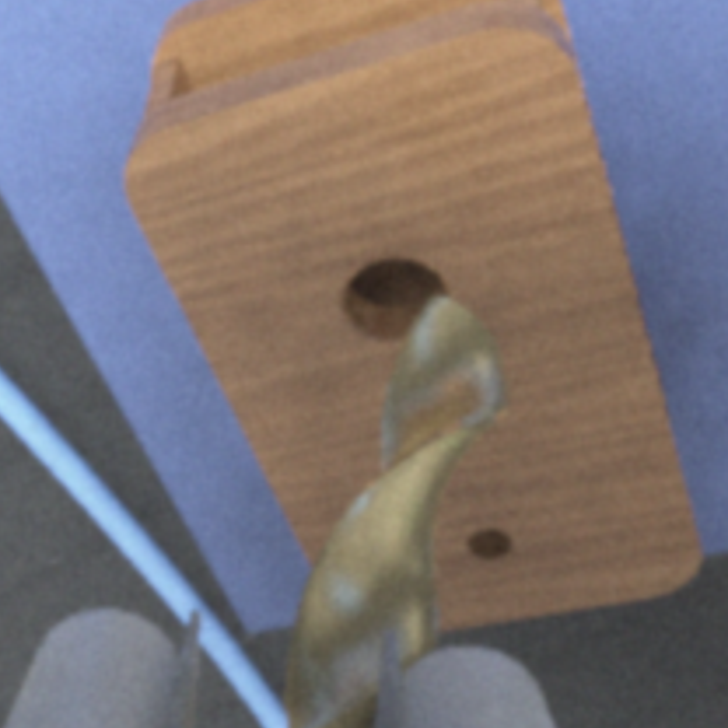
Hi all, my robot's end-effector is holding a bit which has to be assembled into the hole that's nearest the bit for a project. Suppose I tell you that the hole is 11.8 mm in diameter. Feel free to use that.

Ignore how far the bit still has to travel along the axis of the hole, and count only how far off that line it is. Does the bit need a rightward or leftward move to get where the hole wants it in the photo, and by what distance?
Leftward, 7.2 mm
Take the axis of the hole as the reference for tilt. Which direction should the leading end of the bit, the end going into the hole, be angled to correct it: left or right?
left
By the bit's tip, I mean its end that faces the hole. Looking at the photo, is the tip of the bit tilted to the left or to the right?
To the right.
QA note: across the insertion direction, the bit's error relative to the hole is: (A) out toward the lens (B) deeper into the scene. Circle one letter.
A
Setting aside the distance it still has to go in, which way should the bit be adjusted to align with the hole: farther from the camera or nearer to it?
Farther
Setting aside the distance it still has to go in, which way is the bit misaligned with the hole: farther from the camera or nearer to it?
Nearer
